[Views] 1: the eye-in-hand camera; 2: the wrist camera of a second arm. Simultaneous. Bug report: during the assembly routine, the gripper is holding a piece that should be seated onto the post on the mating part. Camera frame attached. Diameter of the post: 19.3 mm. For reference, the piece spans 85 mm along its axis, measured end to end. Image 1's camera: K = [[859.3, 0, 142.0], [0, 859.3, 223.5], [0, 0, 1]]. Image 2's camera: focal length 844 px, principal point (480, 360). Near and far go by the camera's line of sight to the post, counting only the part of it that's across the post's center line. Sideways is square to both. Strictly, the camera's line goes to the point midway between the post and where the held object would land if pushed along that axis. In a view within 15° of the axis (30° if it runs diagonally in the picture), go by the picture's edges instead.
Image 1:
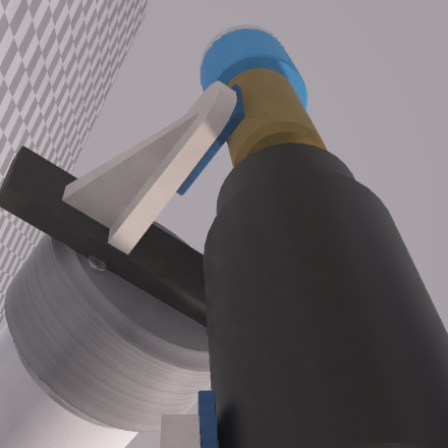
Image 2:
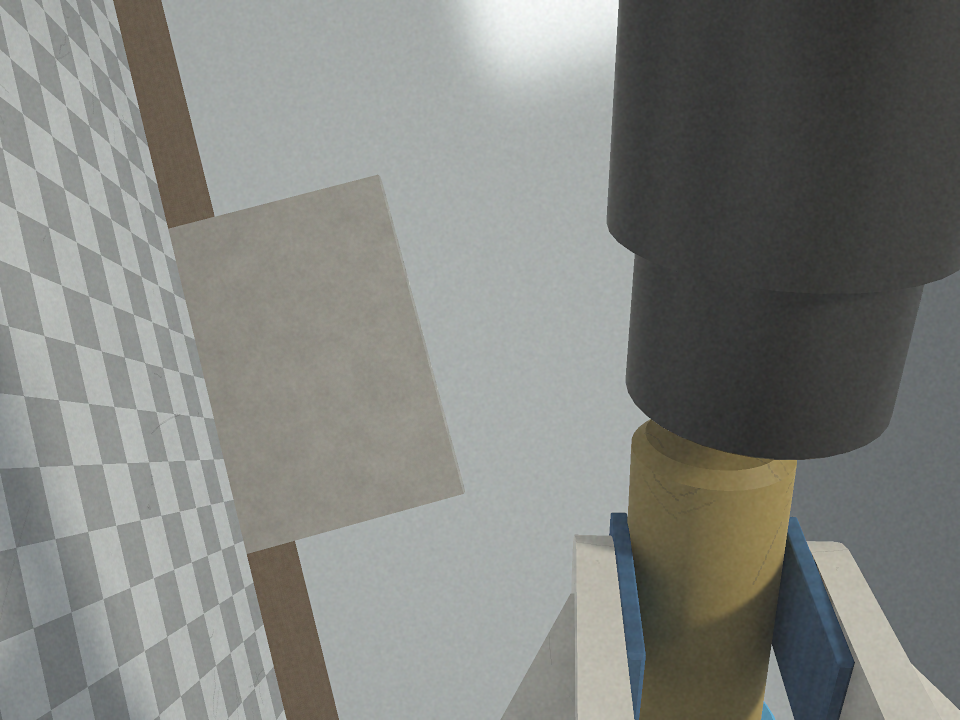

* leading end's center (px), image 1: (287, 208)
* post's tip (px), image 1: (282, 169)
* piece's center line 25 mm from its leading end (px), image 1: (304, 274)
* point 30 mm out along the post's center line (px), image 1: (307, 231)
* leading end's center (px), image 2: (753, 389)
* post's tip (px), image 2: (713, 435)
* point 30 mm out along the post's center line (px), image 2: (736, 185)
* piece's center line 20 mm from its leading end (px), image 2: (780, 216)
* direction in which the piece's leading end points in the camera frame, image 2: [0.02, 0.89, 0.46]
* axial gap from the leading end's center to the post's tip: 8.1 mm
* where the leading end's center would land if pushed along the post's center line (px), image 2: (746, 453)
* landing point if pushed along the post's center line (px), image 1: (282, 192)
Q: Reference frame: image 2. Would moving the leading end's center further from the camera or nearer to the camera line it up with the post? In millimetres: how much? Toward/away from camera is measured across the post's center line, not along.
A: 3.3 mm further
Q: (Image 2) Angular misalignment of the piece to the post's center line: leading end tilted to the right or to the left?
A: left
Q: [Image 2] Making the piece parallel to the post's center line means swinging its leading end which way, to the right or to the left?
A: right
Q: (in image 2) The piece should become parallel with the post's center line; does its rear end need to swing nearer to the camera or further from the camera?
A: further
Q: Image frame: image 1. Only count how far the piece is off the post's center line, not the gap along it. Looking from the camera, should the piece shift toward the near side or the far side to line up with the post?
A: Near side
